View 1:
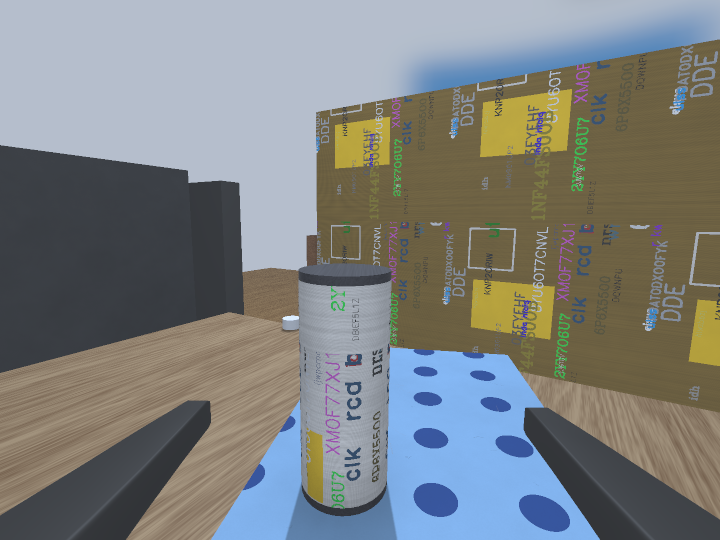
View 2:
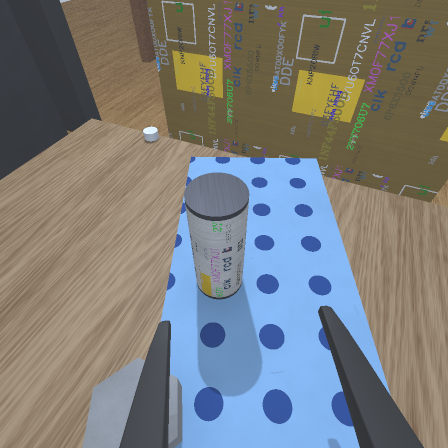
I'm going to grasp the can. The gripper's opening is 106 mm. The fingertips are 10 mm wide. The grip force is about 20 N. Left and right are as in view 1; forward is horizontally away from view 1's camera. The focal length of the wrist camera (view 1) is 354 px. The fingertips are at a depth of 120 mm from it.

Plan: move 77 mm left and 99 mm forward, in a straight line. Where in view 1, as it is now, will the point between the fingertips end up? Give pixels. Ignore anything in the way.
[238, 326]

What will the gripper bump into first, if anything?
The can
